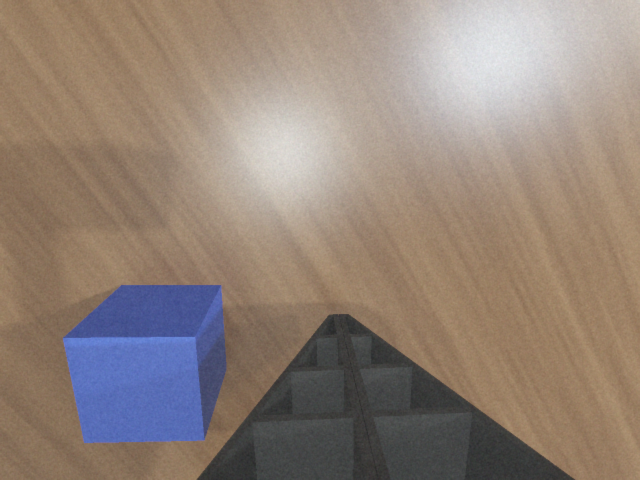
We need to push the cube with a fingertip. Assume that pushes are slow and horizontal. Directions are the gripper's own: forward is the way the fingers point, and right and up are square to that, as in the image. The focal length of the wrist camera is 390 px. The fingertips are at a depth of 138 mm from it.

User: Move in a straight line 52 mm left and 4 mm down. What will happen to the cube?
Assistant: It slides along with almost no turn.

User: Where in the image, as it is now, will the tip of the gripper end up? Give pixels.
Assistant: [192, 345]

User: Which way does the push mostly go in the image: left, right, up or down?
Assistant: left
